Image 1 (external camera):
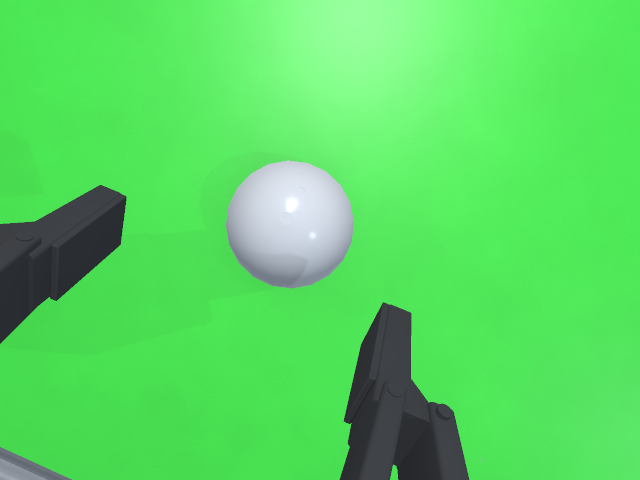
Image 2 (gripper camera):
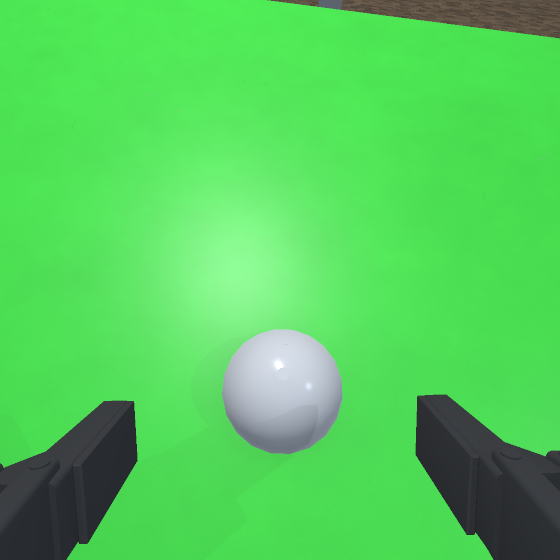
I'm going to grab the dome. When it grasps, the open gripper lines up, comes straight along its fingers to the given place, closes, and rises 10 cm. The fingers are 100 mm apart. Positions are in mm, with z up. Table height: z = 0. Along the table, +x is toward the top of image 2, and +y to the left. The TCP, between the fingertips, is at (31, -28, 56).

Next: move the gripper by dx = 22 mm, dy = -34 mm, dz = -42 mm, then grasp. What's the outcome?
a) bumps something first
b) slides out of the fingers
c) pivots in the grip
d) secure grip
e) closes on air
a
